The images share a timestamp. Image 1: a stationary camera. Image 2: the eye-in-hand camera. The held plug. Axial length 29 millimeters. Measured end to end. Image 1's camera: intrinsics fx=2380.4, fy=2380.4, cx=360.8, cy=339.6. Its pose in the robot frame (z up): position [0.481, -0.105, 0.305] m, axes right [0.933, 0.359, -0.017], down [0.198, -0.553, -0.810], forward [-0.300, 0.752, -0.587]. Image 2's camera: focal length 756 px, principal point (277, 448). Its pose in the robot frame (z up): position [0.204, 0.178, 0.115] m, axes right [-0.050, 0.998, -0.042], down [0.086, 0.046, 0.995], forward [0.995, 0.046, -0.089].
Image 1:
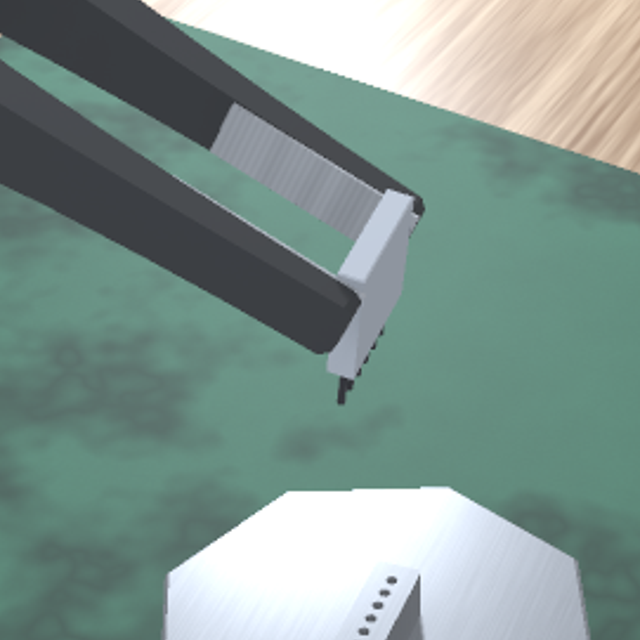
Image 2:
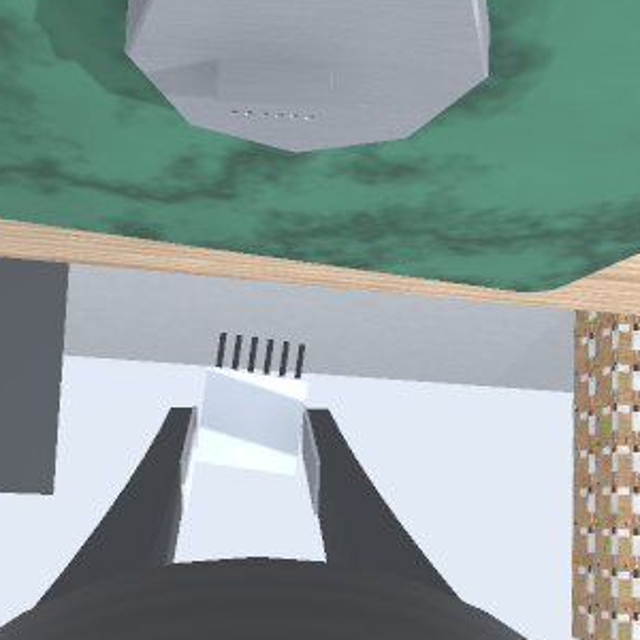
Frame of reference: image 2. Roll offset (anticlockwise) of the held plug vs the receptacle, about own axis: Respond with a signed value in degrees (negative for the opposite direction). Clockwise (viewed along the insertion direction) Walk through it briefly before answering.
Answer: Across its tip, its midline runs from (221, 332) to (304, 344)
Matched to the receptacle, that would run from (221, 332) to (304, 344)
So it's rolled about 0°
Answer: 0
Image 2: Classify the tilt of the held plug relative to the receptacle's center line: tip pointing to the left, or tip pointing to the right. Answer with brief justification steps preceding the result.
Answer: Tip at (263, 338)
20 mm back along its center line: (250, 428)
If it were straight, that would be at (259, 428)
The difference has a component of 8.7 px to the left
At about 4.56 px/mm, that's 8.7 / 4.56 = 1.9 mm
Its rear end leans asin(1.9 / 20) = 5° that way, so its tip points to the right
Answer: Right
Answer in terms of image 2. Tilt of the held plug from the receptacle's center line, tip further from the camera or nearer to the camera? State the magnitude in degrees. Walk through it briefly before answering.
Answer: If it were straight, the held plug would be seen about 77° from end-on
It's seen about 85° from end-on
Its rear end leans 85 - 77 = 8° further from the camera, so its tip points nearer to the camera
Answer: Nearer, 8°
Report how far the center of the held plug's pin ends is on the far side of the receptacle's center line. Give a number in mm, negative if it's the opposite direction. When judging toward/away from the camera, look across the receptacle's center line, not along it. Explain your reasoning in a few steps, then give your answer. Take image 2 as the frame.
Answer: Image 2: tip at (263, 338), receptacle at (272, 114)
Image 1: tip at (360, 367), receptacle at (374, 612)
Let g be the gap along the axis, d the offset away from image 2's camera, and s the offset to the right in image 2
s ≈ 0.2 mm
In image 2 it looks 45.1 mm out along the axis: 0.88 g + 0.48 d = 45.1
In image 1 it looks -1.5 mm across the axis (right is positive): 0.94 d + 0.35 s = -1.5
Solving: g = 52.2 mm, d = -1.7 mm
Answer: -1.7
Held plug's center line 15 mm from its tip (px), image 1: (368, 299)
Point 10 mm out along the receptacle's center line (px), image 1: (373, 568)
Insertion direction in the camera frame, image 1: [0.02, 0.81, 0.59]
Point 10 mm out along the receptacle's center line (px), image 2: (270, 156)
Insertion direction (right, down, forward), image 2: [0.04, -1.00, 0.09]
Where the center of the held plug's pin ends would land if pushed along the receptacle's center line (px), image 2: (273, 110)
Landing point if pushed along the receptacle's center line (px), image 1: (365, 608)
